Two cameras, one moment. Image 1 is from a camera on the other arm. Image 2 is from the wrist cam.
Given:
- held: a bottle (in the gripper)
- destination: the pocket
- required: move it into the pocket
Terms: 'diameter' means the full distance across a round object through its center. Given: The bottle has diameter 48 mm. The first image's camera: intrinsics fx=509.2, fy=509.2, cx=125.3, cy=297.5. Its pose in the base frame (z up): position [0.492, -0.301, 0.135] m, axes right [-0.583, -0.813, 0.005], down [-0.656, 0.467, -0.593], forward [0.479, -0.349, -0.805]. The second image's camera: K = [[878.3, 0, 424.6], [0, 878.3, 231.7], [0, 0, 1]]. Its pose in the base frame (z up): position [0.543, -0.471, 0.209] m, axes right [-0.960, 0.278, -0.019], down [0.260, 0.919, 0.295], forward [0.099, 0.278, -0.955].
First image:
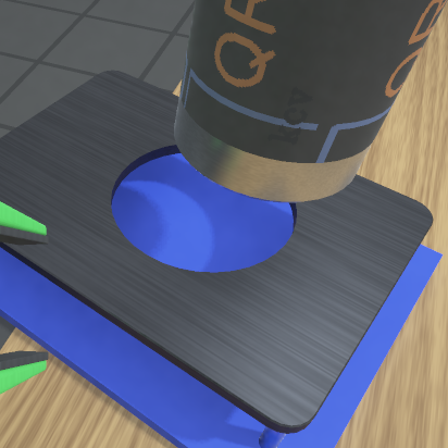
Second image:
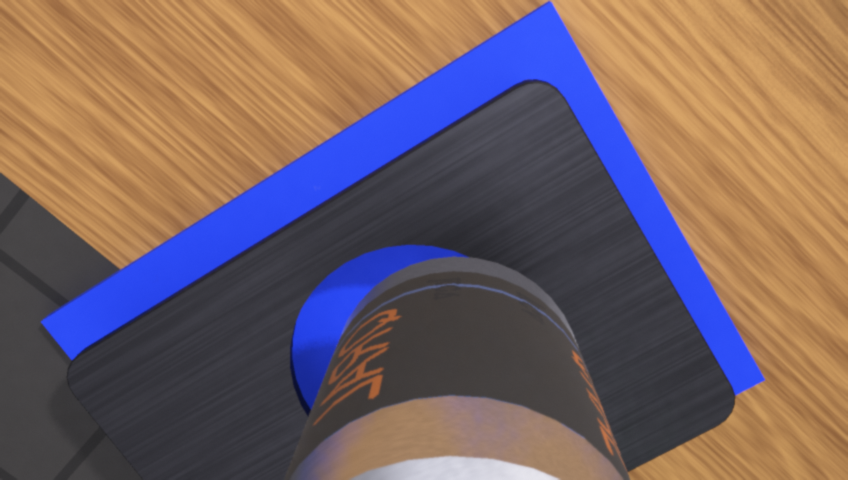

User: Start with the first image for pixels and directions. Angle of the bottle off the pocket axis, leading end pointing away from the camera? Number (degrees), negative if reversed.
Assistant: -3
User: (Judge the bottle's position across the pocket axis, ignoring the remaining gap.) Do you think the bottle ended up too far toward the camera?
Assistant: Yes
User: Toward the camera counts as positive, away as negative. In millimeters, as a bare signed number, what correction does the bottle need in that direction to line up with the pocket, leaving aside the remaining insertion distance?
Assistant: -2.0
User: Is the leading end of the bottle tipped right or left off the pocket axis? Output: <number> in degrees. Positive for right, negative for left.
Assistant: -3
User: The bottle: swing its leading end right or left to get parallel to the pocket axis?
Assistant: Right
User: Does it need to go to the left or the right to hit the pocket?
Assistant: left
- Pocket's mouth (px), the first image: (203, 200)
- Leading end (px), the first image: (263, 147)
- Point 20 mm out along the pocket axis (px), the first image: (212, 146)
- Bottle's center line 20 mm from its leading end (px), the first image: (287, 74)
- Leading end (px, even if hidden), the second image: (456, 371)
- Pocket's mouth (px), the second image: (414, 363)
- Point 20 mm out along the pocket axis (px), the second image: (411, 406)
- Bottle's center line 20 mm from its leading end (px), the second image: (456, 414)
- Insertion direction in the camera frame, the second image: [0.02, -0.29, 0.96]
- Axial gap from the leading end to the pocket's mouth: 23.9 mm
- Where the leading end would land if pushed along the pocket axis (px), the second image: (455, 324)
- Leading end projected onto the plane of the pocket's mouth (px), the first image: (245, 213)
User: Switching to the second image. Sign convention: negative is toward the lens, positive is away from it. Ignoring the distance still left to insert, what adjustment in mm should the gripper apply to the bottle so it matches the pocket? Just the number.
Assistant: 9.9
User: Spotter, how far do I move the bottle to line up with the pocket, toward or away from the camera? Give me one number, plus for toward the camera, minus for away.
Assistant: -9.9 mm
